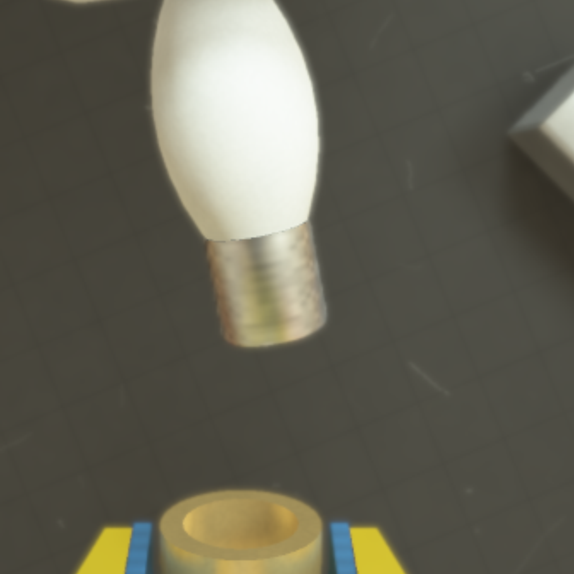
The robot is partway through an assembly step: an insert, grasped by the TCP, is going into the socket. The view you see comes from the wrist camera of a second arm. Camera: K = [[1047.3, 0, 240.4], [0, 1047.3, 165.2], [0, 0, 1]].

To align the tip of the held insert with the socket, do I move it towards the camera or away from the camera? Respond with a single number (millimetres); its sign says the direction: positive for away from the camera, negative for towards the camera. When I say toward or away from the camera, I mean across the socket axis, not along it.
-0.9
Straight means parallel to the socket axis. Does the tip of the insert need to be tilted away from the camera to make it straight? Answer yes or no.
no
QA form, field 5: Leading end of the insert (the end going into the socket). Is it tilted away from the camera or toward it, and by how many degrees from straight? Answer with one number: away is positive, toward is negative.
2°
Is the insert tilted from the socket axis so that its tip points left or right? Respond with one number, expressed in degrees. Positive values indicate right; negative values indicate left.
11
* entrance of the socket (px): (240, 522)
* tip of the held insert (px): (275, 329)
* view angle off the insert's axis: 74°
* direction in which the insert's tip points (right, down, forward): [0.18, 0.98, 0.12]
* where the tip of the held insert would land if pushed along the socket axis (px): (274, 519)
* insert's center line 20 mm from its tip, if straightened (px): (275, 159)
